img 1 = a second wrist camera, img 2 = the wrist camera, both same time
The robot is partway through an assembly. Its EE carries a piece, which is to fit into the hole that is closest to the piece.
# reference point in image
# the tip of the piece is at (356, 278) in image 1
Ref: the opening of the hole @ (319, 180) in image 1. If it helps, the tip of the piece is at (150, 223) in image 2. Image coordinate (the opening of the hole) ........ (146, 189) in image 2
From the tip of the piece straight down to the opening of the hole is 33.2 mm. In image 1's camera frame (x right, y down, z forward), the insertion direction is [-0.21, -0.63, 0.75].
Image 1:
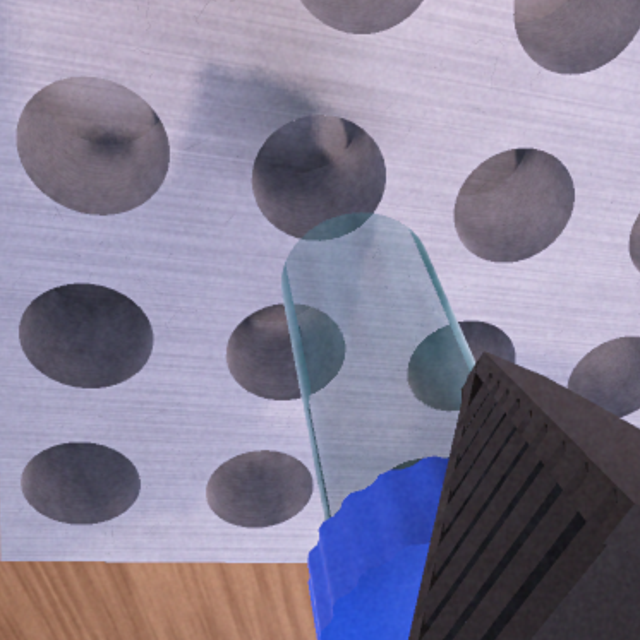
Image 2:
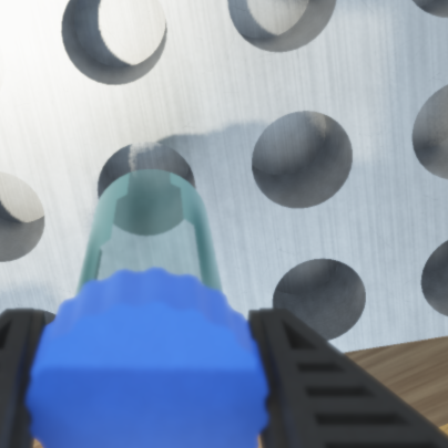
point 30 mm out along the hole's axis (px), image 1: (343, 258)
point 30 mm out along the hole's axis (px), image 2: (144, 228)
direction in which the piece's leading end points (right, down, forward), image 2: [0.02, -0.39, 0.92]
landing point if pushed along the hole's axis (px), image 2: (151, 181)
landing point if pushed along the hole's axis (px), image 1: (329, 190)

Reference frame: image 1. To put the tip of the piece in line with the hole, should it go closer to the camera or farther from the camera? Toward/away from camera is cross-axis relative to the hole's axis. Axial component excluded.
closer

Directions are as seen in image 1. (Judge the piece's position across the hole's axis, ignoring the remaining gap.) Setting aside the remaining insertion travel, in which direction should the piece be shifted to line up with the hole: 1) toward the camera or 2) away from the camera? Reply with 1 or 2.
1

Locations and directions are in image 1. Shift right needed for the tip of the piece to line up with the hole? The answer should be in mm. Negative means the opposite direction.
-1

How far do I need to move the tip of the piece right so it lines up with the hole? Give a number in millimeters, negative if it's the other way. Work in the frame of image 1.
-1

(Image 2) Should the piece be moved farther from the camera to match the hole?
Yes

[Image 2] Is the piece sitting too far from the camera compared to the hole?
No
